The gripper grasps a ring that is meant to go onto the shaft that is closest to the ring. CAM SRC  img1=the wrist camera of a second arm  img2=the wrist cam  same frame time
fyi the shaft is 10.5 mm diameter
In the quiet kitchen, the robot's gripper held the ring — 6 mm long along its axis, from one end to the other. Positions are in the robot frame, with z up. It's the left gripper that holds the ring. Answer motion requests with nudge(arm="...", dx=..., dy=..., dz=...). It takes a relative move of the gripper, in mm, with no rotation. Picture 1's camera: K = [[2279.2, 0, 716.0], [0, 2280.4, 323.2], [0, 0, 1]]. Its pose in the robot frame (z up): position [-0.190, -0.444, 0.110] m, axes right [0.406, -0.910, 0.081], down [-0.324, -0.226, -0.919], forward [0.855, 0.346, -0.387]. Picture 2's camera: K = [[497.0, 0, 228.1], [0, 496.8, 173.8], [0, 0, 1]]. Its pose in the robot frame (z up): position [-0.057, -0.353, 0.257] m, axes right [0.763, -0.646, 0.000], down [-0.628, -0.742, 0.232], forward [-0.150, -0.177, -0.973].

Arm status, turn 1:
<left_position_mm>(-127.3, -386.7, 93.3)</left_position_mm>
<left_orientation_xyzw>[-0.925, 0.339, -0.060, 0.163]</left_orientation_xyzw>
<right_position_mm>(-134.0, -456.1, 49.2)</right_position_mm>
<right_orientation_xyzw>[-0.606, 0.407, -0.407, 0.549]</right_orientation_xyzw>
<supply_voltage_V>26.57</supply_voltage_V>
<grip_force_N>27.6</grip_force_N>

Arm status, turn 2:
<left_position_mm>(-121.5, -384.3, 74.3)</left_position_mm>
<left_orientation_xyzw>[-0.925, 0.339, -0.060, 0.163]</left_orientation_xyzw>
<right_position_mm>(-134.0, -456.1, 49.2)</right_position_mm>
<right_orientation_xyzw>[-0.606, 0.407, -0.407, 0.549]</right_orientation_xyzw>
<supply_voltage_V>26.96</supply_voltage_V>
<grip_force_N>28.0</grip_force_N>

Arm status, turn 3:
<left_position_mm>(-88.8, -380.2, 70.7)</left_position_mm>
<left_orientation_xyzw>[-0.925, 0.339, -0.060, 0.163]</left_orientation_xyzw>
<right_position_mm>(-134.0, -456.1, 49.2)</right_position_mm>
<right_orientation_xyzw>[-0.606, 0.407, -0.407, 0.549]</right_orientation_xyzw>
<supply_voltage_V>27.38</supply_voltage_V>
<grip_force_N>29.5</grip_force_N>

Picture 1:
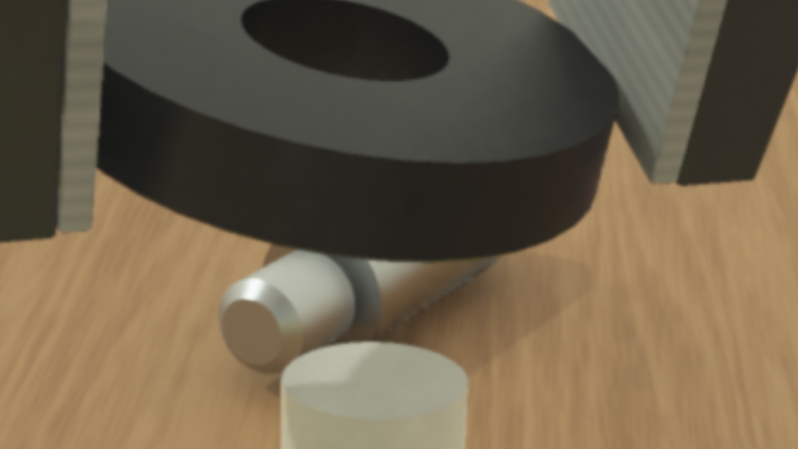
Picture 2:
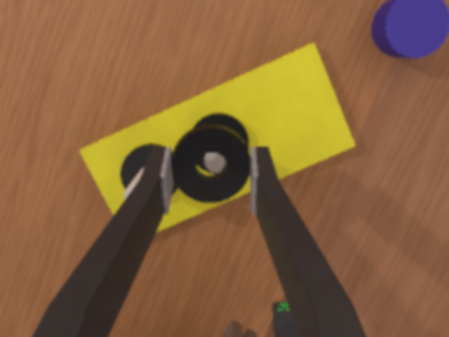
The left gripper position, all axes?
(-88.8, -380.2, 70.7)

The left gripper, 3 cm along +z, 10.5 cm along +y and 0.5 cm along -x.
nudge(arm="left", dx=-5.0, dy=105.0, dz=30.0)

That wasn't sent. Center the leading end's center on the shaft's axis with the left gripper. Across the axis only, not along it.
nudge(arm="left", dx=0.0, dy=-3.4, dz=0.0)
